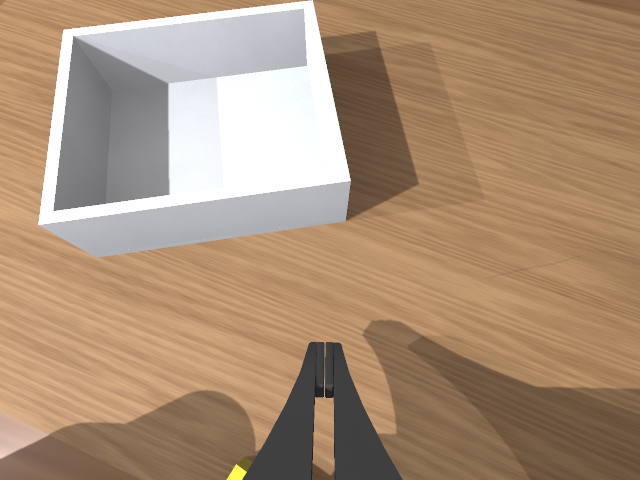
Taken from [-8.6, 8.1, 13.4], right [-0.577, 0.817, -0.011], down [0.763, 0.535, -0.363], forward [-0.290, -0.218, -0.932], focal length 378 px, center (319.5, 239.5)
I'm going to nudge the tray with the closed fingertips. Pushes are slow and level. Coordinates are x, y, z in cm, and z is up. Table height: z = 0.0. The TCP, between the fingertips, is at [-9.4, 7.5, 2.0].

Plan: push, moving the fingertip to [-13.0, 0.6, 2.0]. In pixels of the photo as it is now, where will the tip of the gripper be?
[223, 149]

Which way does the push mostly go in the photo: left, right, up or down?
up

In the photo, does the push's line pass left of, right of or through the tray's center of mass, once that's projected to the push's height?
Through it

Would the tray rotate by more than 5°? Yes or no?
No
